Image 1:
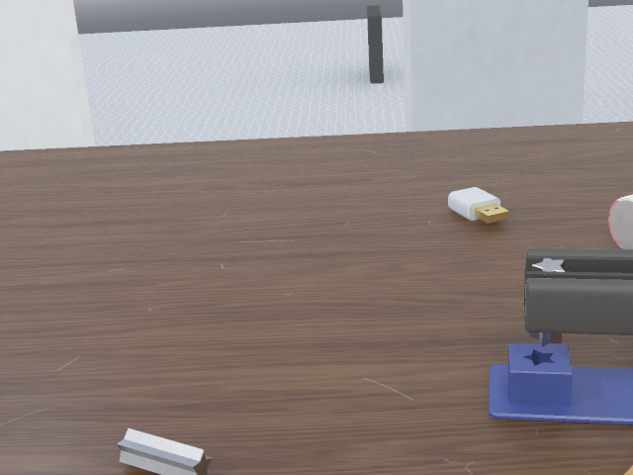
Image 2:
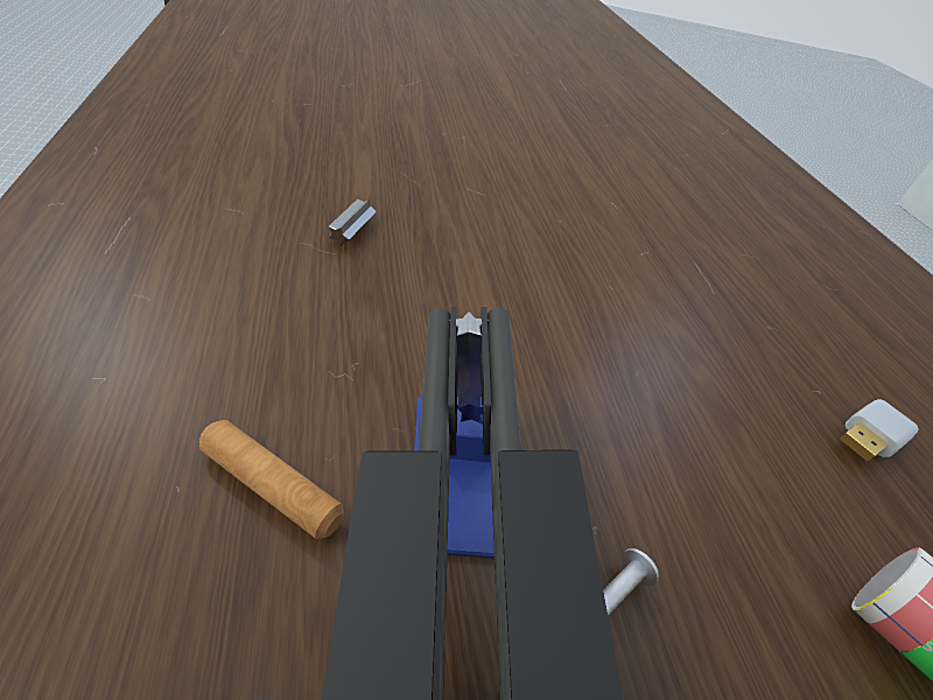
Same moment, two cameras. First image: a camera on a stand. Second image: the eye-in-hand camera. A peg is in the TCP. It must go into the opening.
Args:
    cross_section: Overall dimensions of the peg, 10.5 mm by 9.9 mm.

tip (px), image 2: [469, 396]
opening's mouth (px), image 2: [471, 411]
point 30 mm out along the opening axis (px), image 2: [492, 342]
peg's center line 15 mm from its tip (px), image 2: [469, 361]
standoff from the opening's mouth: 8.8 mm
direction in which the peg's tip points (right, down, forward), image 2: [0.01, 0.73, 0.69]
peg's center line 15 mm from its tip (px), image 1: [548, 300]
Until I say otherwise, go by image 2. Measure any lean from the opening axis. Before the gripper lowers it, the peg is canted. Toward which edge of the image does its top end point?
Left
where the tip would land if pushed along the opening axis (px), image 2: [464, 415]
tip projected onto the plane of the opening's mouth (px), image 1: [545, 361]
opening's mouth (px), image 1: [539, 357]
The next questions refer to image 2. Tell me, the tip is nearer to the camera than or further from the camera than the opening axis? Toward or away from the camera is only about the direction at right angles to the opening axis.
nearer
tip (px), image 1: [546, 337]
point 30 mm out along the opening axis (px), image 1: [542, 274]
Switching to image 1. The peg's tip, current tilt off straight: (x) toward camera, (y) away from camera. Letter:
y
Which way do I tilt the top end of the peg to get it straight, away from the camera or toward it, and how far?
Away from the camera, 12 degrees
